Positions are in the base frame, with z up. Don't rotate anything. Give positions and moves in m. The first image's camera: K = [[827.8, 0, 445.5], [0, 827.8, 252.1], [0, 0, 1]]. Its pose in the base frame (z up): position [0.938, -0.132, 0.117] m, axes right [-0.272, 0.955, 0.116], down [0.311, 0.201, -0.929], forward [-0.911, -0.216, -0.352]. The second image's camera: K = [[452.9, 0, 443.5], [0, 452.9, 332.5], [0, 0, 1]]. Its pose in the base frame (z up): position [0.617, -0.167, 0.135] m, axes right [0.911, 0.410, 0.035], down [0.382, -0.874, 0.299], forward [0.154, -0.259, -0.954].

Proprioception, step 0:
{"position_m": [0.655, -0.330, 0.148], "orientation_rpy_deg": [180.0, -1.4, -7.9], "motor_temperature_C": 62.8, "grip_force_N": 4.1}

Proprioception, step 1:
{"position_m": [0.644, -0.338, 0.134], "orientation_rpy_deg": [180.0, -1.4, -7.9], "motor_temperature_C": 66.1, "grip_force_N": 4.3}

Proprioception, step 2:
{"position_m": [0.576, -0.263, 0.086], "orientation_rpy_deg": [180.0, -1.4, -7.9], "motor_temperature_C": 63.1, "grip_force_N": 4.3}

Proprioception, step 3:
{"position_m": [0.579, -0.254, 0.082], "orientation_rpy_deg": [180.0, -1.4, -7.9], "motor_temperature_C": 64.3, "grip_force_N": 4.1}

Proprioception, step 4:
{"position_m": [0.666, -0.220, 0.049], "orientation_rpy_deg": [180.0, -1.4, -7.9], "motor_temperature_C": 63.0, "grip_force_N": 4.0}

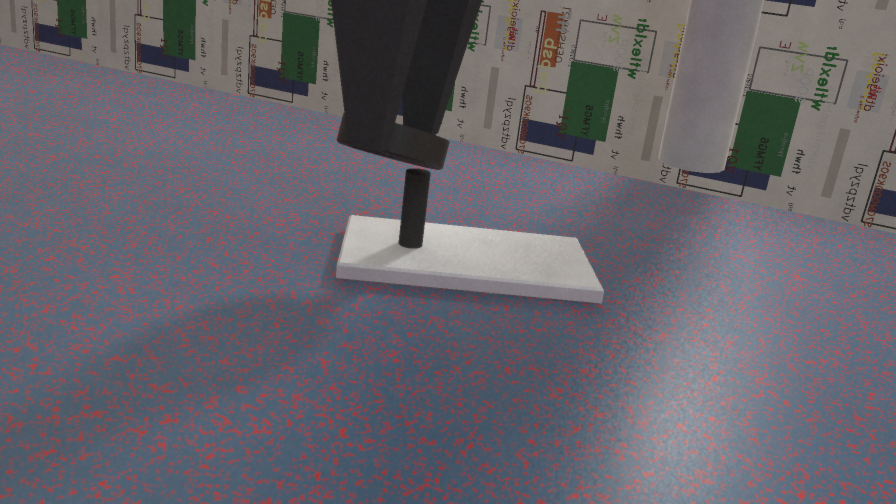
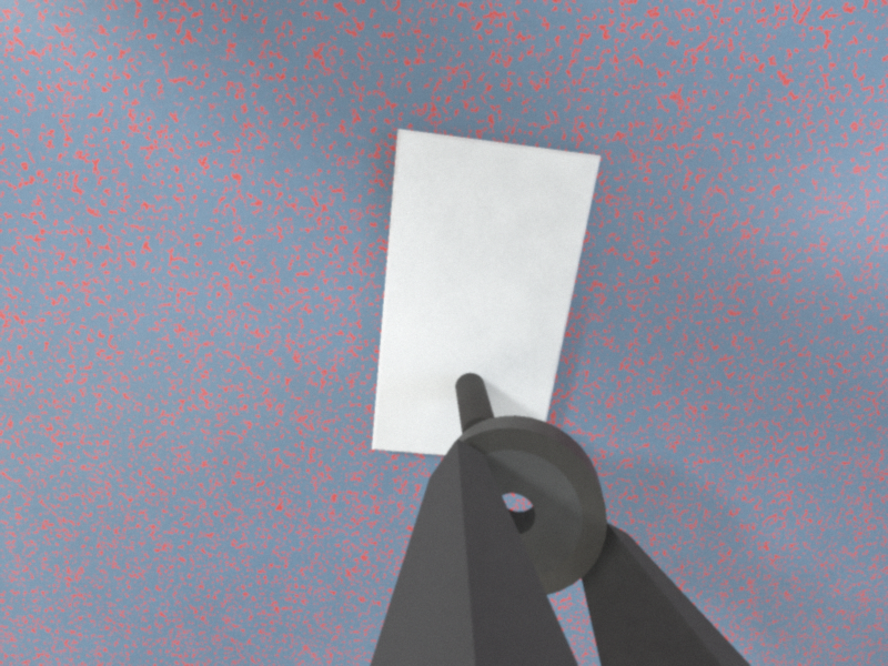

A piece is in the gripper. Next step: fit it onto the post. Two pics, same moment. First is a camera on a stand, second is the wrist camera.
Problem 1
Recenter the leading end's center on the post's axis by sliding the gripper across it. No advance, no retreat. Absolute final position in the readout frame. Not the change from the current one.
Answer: [0.653, -0.212, 0.049]
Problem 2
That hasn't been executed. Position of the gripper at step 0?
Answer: [0.655, -0.330, 0.148]
